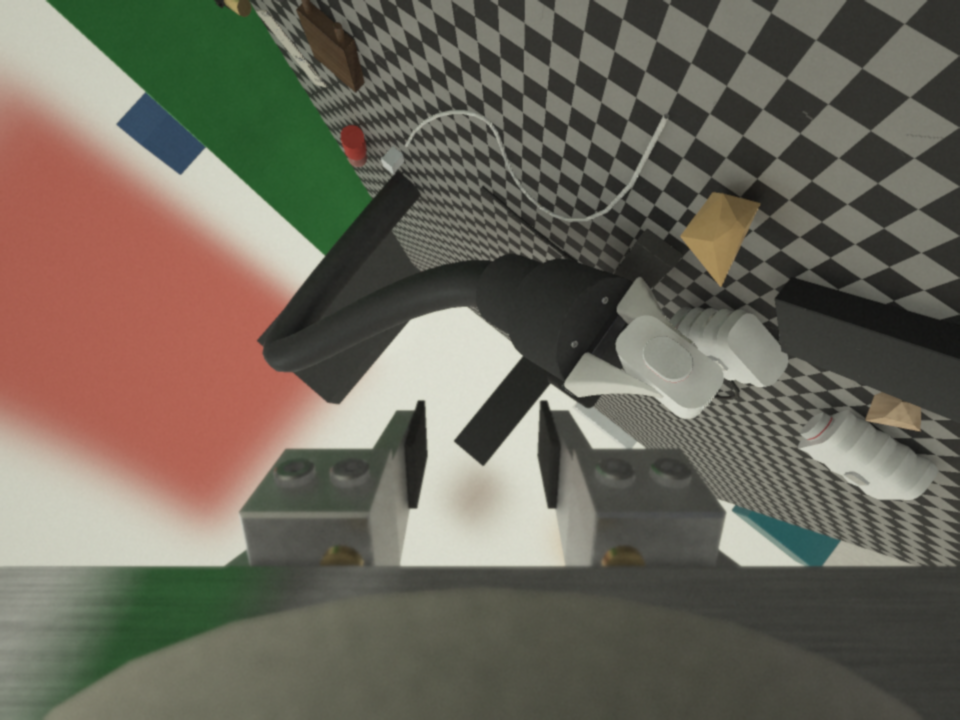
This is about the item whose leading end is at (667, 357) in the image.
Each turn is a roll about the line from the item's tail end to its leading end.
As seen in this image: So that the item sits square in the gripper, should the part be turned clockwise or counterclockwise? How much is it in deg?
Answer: counterclockwise, 8°
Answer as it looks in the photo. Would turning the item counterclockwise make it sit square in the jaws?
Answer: yes
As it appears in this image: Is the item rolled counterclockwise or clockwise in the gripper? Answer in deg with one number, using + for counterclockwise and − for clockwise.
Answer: -8
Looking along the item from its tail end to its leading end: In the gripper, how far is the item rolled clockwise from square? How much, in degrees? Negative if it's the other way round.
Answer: -8
